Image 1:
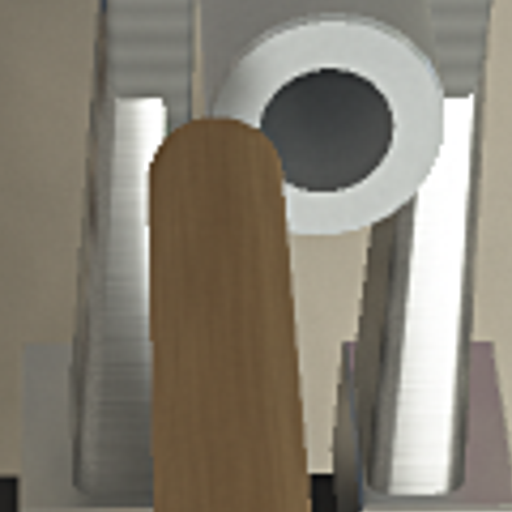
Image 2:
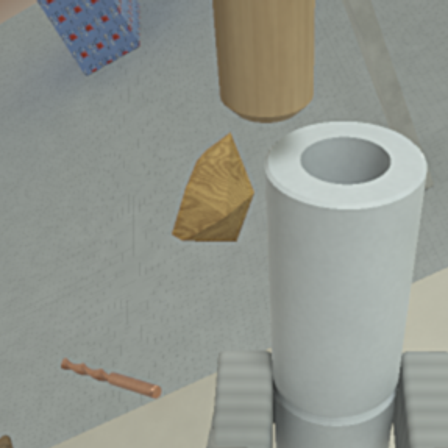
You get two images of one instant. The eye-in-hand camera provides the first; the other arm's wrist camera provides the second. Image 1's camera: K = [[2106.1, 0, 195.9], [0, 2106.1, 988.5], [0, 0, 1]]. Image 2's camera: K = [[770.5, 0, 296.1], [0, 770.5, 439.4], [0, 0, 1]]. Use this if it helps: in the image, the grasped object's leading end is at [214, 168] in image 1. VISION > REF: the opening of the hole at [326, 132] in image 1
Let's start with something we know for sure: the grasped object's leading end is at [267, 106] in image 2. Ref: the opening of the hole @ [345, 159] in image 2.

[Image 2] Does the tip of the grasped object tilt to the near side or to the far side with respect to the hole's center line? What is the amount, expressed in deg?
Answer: 0°
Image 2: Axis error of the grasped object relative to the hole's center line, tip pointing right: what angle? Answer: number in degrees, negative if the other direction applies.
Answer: 0
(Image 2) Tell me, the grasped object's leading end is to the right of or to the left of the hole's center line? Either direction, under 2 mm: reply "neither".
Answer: left
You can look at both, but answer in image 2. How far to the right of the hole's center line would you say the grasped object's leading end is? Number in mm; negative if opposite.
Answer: -8
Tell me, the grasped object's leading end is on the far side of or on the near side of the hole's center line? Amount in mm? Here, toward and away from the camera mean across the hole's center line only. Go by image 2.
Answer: 1 mm to the far side
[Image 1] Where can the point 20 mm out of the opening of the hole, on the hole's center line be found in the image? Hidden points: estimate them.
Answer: [343, 298]
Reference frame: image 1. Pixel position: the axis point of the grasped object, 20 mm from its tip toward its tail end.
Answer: [223, 342]
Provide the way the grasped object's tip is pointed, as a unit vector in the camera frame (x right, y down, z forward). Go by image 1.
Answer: [-0.02, -0.81, 0.59]
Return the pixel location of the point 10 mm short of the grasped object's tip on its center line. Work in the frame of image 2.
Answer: [263, 3]
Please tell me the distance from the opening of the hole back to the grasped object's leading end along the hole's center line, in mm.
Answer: 6
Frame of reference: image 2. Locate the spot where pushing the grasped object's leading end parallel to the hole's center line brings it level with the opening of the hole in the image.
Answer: [268, 157]
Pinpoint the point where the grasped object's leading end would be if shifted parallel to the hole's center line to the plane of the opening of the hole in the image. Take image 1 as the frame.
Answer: [212, 123]
